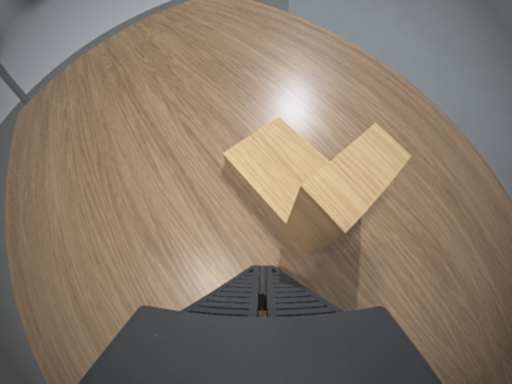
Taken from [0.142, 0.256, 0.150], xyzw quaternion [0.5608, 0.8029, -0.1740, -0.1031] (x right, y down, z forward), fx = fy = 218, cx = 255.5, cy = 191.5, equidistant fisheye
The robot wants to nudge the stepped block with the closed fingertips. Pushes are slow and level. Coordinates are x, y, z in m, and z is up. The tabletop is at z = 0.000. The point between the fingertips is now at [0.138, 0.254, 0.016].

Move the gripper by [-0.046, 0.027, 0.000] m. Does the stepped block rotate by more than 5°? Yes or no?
Yes

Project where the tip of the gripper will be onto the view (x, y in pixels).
[325, 219]

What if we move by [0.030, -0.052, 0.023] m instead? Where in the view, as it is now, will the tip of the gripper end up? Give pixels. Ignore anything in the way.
[152, 285]

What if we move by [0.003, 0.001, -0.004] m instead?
[261, 278]
